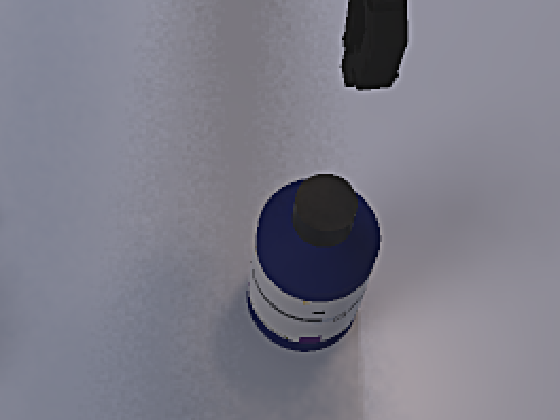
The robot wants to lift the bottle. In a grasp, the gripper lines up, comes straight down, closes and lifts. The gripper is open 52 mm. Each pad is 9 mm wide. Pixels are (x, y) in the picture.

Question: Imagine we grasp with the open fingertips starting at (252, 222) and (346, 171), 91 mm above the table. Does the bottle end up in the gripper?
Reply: No.
